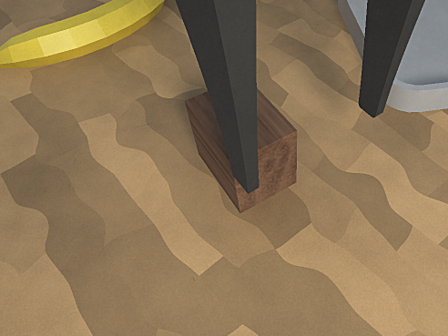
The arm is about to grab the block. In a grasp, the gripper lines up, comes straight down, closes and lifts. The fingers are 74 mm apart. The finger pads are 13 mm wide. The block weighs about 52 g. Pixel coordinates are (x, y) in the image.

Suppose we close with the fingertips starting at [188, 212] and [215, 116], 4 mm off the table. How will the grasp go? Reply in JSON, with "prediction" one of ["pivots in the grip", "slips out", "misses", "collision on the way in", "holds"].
{"prediction": "slips out"}
